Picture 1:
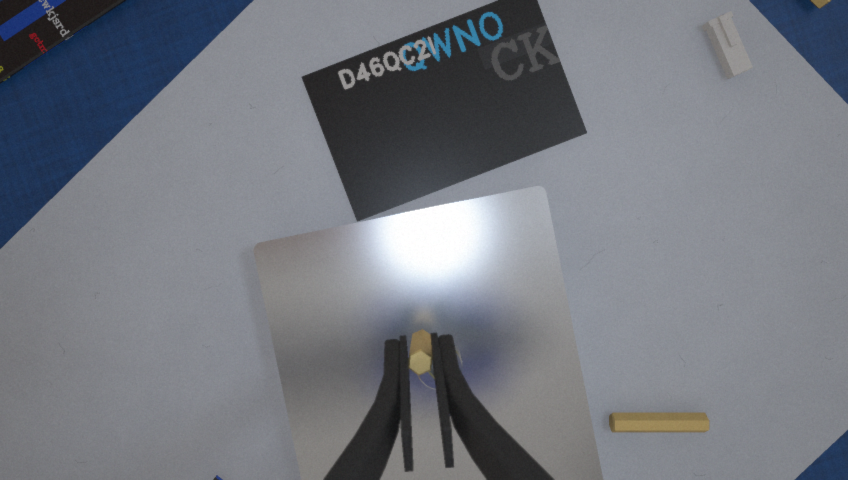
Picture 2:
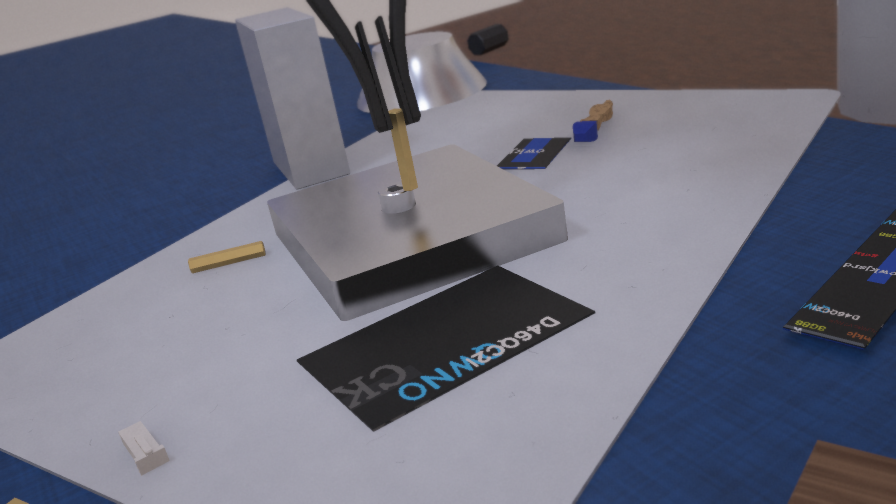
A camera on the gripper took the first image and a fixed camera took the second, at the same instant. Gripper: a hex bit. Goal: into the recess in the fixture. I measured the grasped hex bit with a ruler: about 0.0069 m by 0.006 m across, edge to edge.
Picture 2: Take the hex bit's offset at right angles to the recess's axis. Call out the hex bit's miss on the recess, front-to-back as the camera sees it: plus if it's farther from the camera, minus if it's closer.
-8 mm

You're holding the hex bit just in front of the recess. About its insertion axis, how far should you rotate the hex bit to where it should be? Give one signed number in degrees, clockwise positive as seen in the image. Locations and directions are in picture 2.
+14°

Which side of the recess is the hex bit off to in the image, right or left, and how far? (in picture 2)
Right, 6 mm

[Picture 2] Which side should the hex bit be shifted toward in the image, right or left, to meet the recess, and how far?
Left, 6 mm

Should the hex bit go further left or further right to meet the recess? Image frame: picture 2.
left
